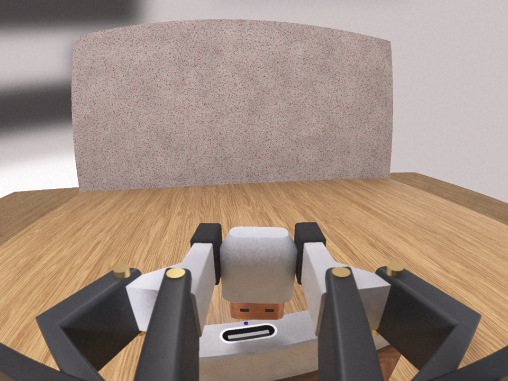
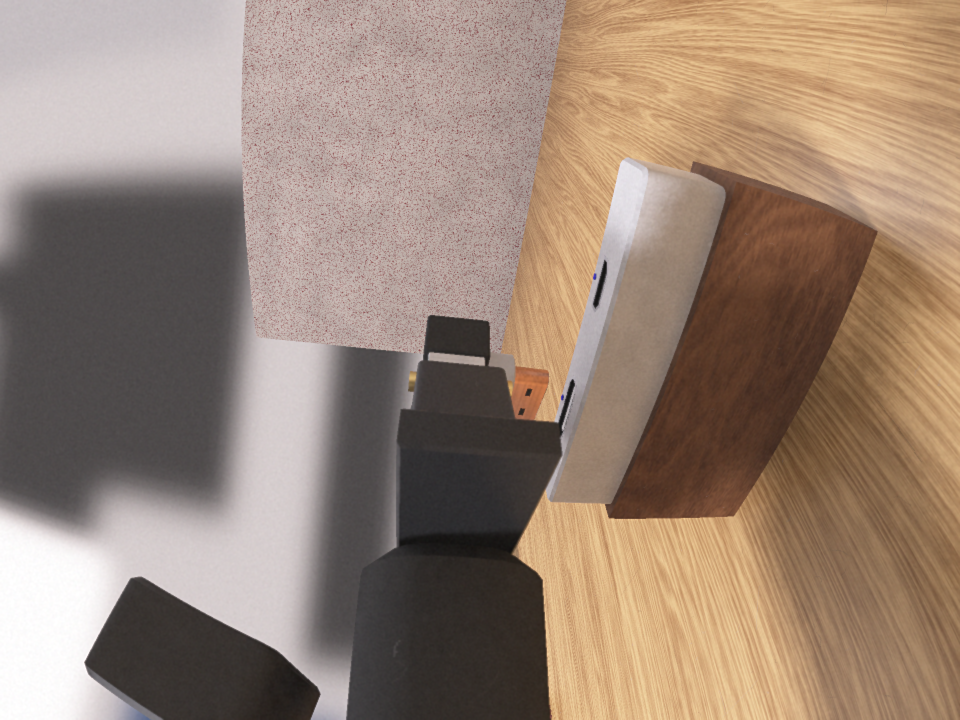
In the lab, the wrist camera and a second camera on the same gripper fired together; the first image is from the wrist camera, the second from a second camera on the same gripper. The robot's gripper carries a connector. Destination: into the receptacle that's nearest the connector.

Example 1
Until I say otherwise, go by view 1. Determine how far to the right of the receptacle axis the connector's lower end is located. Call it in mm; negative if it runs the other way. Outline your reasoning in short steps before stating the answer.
Tip at x=256, y=315, receptacle at x=248, y=333
Gap along the axis ≈ 9.4 mm
Pushed straight in, it lands at x=256, y=330
Its miss has a component of 8.2 px right
Scale that way ≈ 2.37 px/mm
Offset = 8.2 / 2.37 = 3.5 mm
Final answer: 3.5

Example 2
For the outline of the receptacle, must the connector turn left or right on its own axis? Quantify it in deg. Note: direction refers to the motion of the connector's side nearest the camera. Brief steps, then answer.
Across its tip, its midline runs from x=230, y=314 to x=283, y=315
Matched to the receptacle, that would run from x=230, y=317 to x=282, y=311
So it's rolled about 13° left
Final answer: Right, 13°

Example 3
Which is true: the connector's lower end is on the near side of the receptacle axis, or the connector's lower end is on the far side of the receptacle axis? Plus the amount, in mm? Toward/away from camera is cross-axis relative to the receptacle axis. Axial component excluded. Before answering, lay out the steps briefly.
View 1: tip at x=256, y=315, receptacle at x=248, y=333
View 2: tip at x=540, y=396, receptacle at x=566, y=409
Let g be the gap along the axis, d the offset away from view 1's camera, and s the offset to the right in view 1
s ≈ 3.5 mm
In view 1 it looks 7.6 mm out along the axis: 0.7 g + 0.72 d - 0.02 s = 7.6
In view 2 it looks 8.6 mm out along the axis: 0.96 g + 0.19 d - 0.21 s = 8.6
Solving: g = 9.4 mm, d = 1.5 mm
Final answer: Far side, 1.5 mm
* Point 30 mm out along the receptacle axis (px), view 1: x=246, y=275
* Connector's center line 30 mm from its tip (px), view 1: x=258, y=251
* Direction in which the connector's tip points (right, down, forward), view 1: [-0.02, 0.97, 0.25]
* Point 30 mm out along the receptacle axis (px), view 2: x=474, y=401
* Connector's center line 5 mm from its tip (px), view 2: x=525, y=394
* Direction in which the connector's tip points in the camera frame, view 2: [0.99, 0.12, 0.11]
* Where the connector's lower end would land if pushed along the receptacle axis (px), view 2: x=568, y=398

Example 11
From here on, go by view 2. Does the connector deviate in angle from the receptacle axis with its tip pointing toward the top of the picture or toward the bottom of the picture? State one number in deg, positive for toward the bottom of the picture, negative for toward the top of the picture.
1
